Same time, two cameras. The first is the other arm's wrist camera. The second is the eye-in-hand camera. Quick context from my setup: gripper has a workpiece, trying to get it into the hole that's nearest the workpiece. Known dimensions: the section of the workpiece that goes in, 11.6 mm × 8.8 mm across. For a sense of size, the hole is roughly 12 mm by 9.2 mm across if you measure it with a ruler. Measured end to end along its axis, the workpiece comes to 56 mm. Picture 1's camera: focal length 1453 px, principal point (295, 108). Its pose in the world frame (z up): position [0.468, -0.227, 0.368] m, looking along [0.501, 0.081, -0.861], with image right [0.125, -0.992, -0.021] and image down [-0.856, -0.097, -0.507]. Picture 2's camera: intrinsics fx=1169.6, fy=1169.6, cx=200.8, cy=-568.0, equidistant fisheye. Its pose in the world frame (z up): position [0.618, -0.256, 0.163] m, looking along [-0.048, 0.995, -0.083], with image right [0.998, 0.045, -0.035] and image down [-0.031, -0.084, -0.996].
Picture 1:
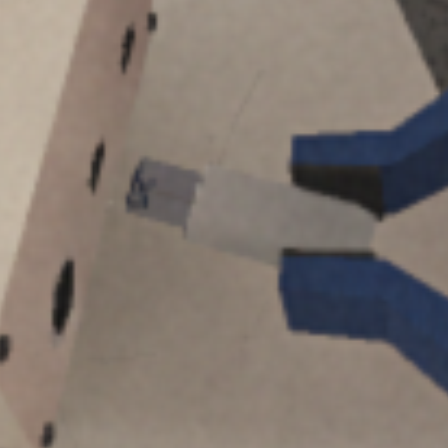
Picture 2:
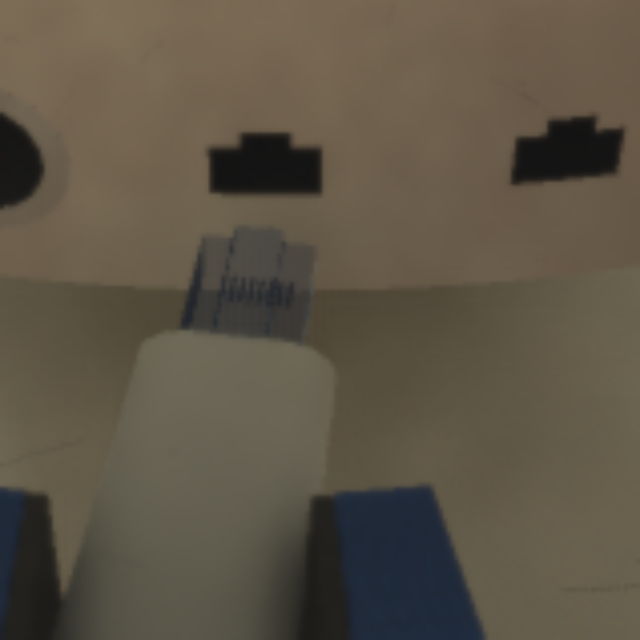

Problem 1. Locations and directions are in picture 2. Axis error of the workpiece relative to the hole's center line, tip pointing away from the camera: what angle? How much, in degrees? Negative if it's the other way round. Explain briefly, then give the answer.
If it were straight, the workpiece would be seen about 45° from end-on
It's seen about 52° from end-on
Its rear end leans 52 - 45 = 7° away from the camera, so its tip points towards the camera
Final answer: -7
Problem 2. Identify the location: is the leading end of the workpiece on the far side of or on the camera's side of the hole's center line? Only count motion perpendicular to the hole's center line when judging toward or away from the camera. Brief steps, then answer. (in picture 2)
Picture 2: tip at (259, 257), hole at (265, 171)
Picture 1: tip at (133, 184), hole at (97, 166)
Let g be the gap along the axis, d the offset away from picture 2's camera, and s the offset to the right in picture 2
s ≈ -0.1 mm
In picture 2 it looks 9.6 mm out along the axis: 0.66 g + 0.75 d = 9.6
In picture 1 it looks 8.9 mm out along the axis: 0.97 g + 0.2 d + 0.11 s = 8.9
Solving: g = 8.0 mm, d = 5.8 mm
Final answer: far side
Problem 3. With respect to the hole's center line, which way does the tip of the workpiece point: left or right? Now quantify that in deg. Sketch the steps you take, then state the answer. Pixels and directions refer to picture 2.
Tip at (259, 257)
30 mm back along its center line: (210, 497)
If it were straight, that would be at (245, 483)
The difference has a component of 34.6 px left
At about 11.93 px/mm, that's 34.6 / 11.93 = 2.9 mm
Its rear end leans asin(2.9 / 30) = 6° that way, so its tip points right
Final answer: right, 6°
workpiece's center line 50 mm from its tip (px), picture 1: (342, 242)
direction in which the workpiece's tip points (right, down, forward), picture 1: [-0.96, -0.26, 0.06]
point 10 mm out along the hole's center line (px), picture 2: (262, 233)
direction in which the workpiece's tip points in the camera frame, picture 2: [0.17, -0.19, 0.97]
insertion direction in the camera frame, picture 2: [0.08, -0.09, 0.99]
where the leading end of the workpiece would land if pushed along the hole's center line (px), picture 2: (262, 208)
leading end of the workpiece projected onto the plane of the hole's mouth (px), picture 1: (100, 179)
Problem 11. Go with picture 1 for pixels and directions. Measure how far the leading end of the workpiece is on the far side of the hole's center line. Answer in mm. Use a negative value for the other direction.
5.0
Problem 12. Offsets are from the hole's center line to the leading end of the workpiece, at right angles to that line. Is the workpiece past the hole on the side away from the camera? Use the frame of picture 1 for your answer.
Yes
